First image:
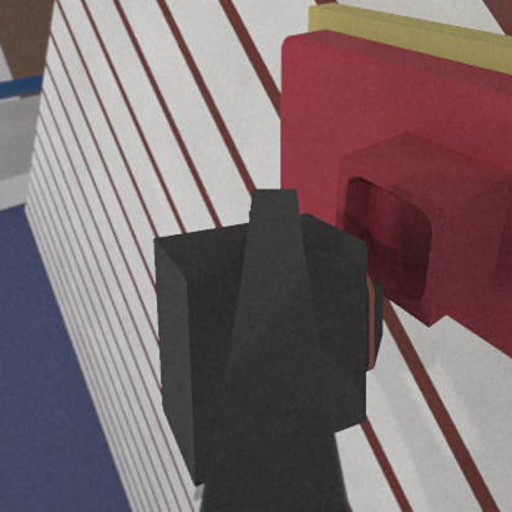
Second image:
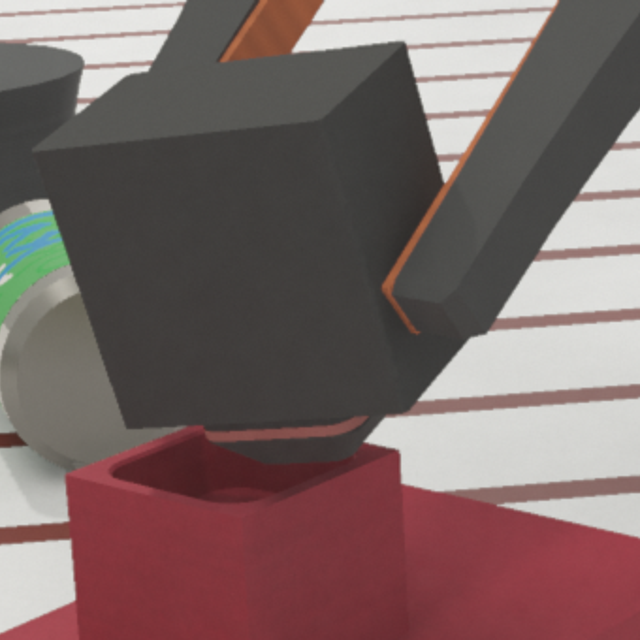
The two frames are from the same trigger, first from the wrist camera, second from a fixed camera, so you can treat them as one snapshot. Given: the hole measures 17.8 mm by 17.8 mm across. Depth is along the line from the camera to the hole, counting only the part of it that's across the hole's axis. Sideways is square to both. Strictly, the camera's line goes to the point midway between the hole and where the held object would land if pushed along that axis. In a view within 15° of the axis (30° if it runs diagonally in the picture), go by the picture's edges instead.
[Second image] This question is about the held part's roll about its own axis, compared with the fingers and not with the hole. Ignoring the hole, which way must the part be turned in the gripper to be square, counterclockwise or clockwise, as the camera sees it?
It must be turned clockwise in the gripper.

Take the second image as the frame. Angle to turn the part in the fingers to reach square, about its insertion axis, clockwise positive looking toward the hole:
+15°

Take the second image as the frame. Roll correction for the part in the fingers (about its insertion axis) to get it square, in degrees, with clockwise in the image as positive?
15°

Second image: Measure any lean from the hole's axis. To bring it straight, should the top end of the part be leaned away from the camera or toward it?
Lean it 5 degrees away from the camera.

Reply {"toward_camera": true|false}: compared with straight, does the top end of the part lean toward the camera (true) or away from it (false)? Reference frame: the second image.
{"toward_camera": true}

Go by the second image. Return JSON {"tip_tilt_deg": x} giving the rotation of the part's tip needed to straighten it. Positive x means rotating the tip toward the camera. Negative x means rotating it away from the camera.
{"tip_tilt_deg": 5}

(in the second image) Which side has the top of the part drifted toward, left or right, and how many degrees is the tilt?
Left, 13°

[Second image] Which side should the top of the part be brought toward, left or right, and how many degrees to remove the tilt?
Right, 13°

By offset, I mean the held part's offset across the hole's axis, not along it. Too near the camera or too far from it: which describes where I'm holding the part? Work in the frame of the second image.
Too near the camera.

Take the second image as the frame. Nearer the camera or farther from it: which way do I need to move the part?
Farther from it.

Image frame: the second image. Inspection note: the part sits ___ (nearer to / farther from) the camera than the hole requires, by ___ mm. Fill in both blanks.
Nearer to, 6.3 mm

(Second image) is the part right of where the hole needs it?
yes

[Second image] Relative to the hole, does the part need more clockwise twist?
Yes.
